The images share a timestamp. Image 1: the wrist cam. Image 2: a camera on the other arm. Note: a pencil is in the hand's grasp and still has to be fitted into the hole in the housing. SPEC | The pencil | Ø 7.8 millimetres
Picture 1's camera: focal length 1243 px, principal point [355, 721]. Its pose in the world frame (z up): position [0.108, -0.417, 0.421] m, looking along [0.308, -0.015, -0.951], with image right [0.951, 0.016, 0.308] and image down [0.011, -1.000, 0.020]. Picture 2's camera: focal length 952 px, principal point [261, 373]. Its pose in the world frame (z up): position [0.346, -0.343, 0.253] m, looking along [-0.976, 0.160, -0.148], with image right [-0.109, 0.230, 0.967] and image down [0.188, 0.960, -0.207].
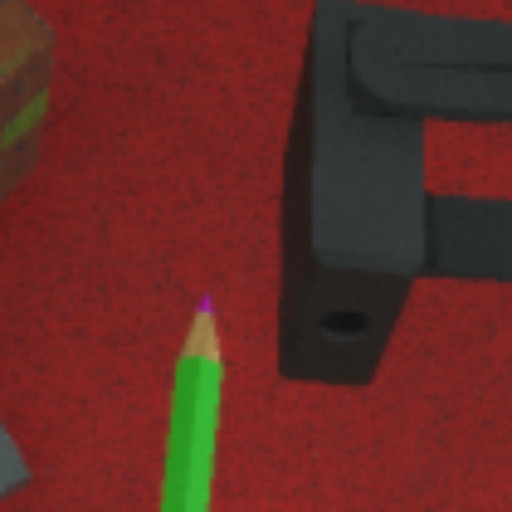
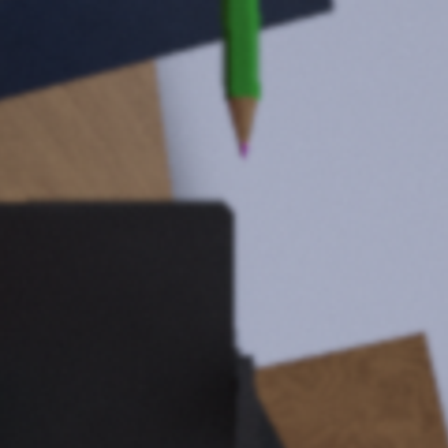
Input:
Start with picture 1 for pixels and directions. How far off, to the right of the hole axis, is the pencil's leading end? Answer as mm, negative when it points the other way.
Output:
-23
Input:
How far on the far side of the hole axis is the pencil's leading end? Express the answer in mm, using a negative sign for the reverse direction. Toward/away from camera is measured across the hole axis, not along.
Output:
-24
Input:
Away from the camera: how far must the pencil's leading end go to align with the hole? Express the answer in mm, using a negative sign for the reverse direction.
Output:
24
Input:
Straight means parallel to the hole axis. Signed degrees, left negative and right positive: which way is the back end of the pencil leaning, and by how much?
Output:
-4°
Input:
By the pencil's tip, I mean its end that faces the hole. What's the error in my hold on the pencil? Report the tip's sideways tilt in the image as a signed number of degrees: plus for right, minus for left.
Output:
4°
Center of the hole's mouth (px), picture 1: [344, 326]
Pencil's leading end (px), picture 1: [206, 297]
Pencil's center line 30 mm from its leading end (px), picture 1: [187, 479]
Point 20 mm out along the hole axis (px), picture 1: [343, 431]
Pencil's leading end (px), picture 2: [243, 158]
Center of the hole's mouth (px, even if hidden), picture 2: [124, 202]
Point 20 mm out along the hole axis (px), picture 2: [121, 89]
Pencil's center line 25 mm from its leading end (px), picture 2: [240, 35]
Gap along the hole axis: 10 mm
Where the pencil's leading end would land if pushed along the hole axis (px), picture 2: [244, 207]
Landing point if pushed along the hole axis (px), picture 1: [208, 238]
